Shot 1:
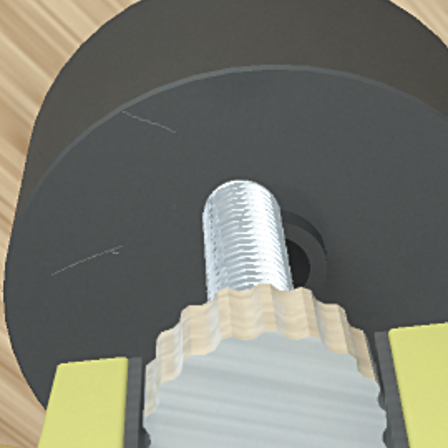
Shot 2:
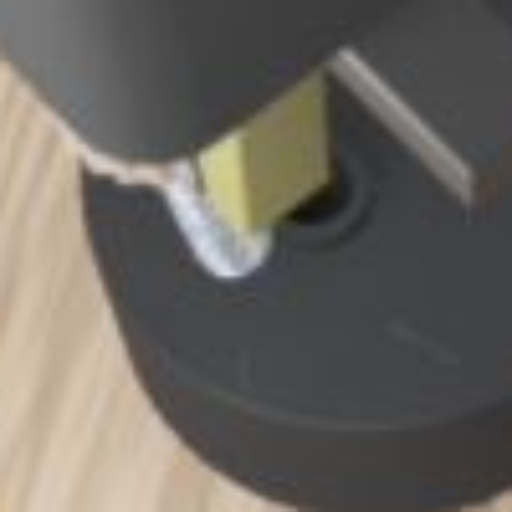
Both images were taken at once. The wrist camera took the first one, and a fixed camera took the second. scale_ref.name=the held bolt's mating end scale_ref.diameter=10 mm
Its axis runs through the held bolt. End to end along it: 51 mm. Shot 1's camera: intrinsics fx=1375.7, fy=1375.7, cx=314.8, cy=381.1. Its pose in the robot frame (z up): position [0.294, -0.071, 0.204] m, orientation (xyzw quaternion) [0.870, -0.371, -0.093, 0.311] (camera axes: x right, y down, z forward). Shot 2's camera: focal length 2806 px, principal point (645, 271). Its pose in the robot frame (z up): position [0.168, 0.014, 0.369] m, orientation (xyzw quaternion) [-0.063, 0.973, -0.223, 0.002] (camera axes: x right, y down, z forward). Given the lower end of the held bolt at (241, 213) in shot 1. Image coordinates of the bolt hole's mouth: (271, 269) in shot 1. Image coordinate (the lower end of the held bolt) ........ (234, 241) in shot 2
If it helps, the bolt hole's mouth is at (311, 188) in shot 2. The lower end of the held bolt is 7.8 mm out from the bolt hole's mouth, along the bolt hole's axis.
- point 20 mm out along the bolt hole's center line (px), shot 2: (298, 114)
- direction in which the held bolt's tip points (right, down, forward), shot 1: [-0.10, -0.53, 0.84]
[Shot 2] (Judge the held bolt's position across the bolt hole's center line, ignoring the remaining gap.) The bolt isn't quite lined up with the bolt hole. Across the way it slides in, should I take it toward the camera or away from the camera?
away
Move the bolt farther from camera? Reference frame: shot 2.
Yes
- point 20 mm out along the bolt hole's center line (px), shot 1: (278, 355)
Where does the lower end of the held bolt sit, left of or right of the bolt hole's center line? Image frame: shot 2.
left
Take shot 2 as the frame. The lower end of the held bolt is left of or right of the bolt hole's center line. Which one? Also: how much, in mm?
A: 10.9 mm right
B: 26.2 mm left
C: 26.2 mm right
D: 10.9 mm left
D
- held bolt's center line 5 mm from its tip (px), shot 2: (226, 225)
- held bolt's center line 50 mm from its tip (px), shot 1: (267, 432)
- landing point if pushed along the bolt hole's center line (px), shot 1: (239, 183)
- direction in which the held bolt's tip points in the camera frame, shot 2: [0.07, 0.40, 0.91]
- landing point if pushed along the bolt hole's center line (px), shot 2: (241, 268)
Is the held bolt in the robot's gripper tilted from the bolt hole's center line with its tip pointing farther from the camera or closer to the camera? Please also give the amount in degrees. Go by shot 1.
farther, 5°
